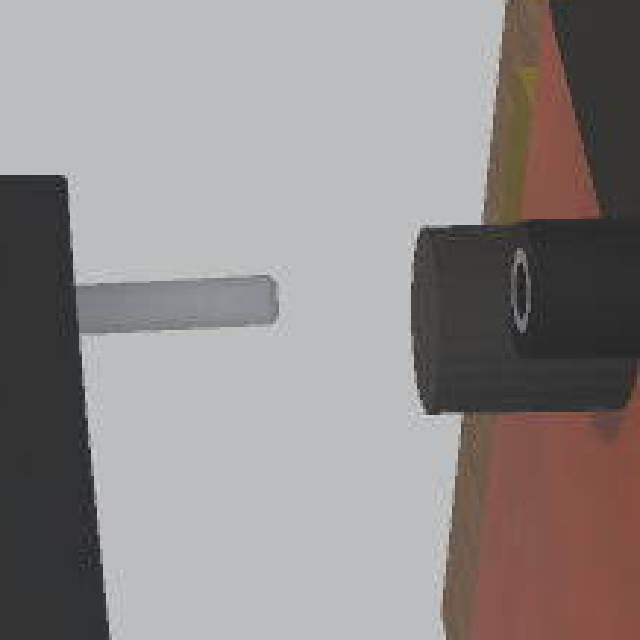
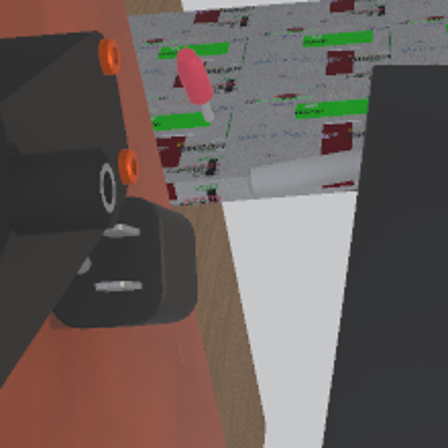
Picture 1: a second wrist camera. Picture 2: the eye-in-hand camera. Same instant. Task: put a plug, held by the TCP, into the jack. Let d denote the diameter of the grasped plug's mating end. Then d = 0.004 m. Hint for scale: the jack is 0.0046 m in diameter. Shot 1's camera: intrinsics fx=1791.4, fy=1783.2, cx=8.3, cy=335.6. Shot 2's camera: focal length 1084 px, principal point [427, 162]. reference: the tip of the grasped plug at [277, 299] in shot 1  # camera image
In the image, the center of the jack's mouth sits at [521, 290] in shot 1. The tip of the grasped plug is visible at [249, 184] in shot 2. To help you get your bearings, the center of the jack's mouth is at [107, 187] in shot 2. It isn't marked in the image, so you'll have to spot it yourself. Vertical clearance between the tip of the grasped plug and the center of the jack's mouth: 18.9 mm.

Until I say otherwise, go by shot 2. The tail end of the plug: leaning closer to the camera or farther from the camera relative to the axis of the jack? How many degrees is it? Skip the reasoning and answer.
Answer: 1° farther
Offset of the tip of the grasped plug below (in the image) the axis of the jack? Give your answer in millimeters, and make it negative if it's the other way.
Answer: 1.0
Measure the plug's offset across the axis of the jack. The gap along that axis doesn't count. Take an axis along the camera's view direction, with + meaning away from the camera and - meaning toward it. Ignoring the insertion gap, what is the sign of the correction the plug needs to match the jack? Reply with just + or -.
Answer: +
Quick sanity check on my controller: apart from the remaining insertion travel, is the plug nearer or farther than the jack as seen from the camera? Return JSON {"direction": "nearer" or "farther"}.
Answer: {"direction": "nearer"}
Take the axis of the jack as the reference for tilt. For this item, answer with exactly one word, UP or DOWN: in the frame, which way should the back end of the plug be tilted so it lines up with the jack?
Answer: DOWN
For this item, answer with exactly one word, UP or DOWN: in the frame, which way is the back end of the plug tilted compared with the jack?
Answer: UP
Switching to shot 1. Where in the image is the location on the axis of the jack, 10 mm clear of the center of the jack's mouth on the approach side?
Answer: [391, 293]
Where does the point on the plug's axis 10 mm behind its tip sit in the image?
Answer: [150, 306]
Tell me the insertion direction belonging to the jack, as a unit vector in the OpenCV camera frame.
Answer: [1.00, -0.02, -0.08]
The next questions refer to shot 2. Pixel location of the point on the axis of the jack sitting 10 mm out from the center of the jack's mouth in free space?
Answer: [182, 181]
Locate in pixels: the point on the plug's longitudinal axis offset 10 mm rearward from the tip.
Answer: [323, 170]
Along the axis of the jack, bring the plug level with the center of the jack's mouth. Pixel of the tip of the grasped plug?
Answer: [107, 195]
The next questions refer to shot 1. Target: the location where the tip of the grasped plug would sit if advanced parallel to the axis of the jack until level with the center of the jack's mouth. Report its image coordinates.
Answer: [524, 293]
